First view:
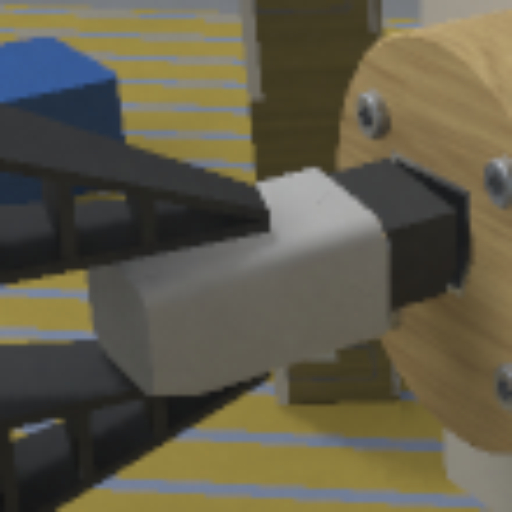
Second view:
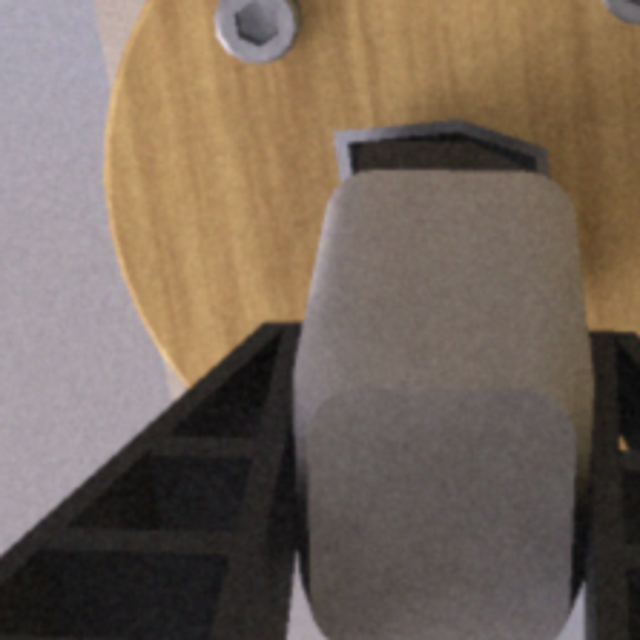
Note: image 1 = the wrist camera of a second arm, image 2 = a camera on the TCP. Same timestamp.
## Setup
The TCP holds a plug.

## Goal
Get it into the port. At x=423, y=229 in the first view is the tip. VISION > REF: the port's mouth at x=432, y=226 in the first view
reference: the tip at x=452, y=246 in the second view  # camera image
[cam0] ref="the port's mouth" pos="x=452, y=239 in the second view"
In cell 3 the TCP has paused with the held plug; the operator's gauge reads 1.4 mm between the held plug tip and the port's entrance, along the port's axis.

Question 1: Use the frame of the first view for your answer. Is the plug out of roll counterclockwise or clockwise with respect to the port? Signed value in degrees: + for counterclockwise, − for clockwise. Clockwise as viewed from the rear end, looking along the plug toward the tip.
-7
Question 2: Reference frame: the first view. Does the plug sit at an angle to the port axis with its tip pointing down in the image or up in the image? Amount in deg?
1° up
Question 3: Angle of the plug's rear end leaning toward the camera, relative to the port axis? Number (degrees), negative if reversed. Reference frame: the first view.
-1
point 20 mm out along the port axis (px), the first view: x=302, y=261
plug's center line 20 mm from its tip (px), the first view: x=292, y=267
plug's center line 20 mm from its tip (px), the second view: x=447, y=353
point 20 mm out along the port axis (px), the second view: x=440, y=342
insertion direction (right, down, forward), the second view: [0.03, -0.41, 0.91]
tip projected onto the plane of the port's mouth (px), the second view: x=452, y=239
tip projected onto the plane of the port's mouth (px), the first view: x=432, y=226
